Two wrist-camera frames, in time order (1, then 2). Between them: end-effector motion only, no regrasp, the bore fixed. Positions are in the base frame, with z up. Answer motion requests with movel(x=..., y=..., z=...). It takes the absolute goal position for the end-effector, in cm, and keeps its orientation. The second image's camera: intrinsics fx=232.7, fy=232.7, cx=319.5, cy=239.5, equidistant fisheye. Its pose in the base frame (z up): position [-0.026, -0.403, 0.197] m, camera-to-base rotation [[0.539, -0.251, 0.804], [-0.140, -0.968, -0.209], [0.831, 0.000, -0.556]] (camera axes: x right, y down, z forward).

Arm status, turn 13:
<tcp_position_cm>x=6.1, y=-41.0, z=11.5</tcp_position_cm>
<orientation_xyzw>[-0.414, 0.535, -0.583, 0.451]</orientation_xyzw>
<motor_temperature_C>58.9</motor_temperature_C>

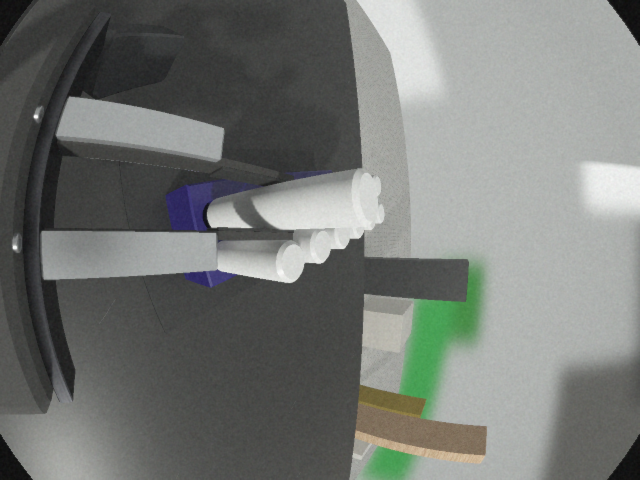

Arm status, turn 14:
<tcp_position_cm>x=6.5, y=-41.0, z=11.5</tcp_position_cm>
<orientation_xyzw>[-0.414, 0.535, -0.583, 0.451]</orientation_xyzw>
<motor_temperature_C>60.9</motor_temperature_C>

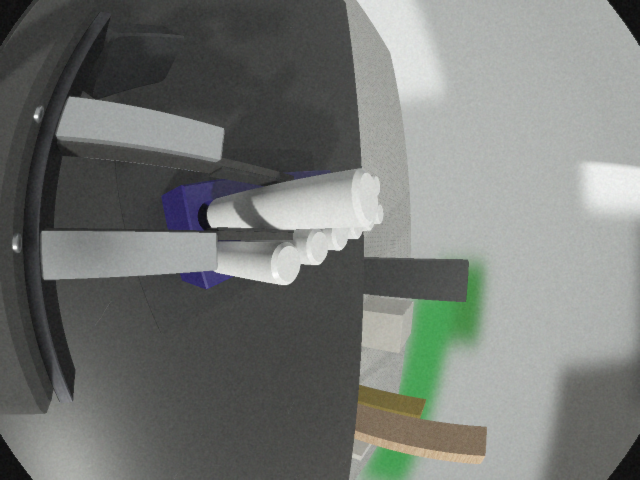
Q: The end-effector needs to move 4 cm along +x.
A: movel(x=10.5, y=-41.0, z=11.5)
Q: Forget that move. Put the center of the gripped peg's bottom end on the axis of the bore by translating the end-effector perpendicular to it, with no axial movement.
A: movel(x=6.5, y=-41.0, z=11.5)
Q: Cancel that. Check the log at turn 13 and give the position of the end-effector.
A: x=6.1, y=-41.0, z=11.5
